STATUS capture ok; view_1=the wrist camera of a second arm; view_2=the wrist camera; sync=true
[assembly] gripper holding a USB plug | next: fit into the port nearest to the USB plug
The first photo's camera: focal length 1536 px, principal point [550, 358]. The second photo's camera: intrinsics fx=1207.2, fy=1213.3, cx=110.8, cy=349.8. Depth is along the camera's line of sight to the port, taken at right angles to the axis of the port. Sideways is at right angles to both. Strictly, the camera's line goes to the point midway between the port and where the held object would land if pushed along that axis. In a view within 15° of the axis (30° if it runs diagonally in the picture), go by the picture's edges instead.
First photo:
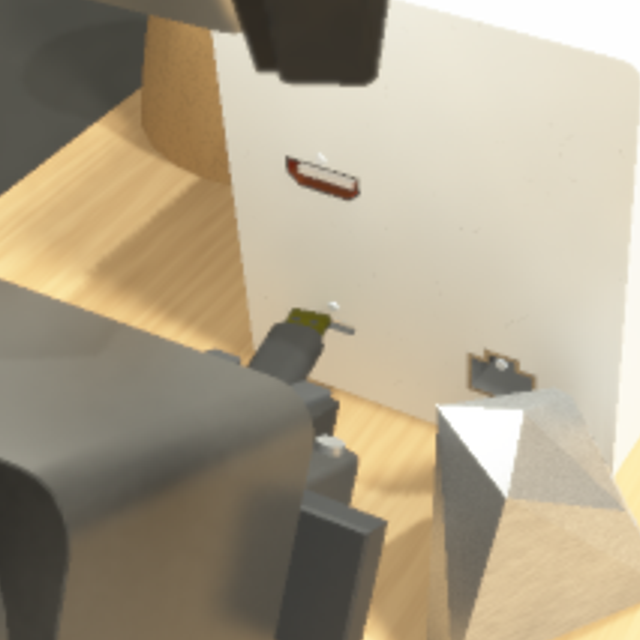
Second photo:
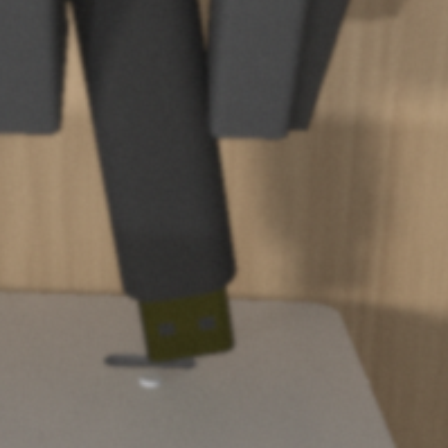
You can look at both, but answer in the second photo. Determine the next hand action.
Tilt the USB plug's back end 12 degrees right, pivoting on its tip. Shift the USB plug 4 mm left and 2 mm away from the camera. Then slide it straight in.
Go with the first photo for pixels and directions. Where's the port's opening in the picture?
[335, 324]
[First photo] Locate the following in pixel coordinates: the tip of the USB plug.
[312, 315]
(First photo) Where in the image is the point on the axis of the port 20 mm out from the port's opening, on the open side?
[275, 386]
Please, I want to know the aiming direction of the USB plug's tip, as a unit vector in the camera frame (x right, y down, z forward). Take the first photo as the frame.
[0.25, -0.63, 0.74]
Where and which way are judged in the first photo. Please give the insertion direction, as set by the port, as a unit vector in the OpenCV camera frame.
[0.44, -0.58, 0.68]
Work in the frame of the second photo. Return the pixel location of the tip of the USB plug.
[191, 353]
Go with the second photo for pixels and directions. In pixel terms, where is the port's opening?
[150, 361]
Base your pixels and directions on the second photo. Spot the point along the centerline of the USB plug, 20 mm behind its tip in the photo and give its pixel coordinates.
[157, 143]
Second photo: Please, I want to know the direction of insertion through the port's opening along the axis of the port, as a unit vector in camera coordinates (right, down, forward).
[-0.03, 0.91, 0.40]
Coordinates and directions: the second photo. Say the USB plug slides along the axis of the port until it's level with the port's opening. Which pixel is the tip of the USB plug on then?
[190, 372]
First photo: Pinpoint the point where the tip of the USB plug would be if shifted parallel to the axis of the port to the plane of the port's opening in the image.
[317, 309]
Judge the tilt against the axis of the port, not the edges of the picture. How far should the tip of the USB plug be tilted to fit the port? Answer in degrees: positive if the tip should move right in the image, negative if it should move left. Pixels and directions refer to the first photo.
+9°
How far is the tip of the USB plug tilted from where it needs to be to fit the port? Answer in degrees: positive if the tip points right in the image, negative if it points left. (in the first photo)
-9°
